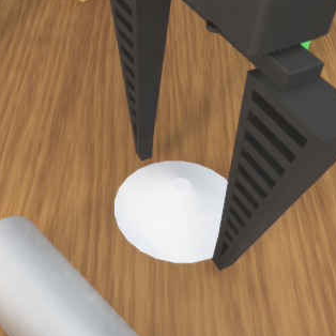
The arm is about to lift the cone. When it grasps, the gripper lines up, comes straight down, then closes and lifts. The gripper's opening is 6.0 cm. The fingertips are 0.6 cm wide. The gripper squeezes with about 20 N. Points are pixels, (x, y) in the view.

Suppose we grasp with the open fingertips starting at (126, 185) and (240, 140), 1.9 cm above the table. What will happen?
The fingers miss it, and close on air.
